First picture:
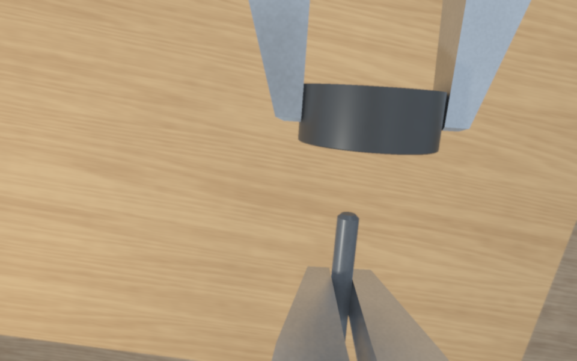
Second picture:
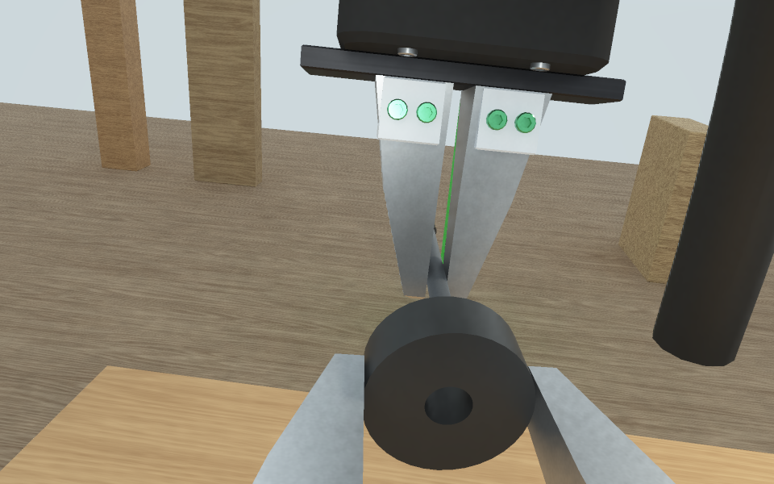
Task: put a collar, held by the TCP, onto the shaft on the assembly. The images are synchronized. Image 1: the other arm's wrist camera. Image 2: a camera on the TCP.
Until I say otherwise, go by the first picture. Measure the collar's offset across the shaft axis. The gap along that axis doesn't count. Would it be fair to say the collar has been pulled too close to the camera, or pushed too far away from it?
pushed

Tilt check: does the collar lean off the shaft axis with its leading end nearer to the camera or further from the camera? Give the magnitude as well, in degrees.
0°

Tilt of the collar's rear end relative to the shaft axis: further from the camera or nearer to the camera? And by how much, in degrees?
0°
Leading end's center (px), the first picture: x=366, y=144
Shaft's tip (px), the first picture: x=348, y=213
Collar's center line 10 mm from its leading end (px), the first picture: x=370, y=107
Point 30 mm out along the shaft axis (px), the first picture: x=360, y=104
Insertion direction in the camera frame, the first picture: [-0.07, 0.98, 0.20]
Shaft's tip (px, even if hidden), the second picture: x=444, y=316
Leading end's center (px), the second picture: x=440, y=363
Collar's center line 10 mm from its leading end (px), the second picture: x=445, y=391
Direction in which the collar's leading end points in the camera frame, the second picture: [-0.02, -0.41, 0.91]
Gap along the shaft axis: 19.6 mm
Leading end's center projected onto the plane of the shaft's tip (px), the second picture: x=433, y=318
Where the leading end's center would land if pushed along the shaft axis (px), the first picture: x=358, y=213
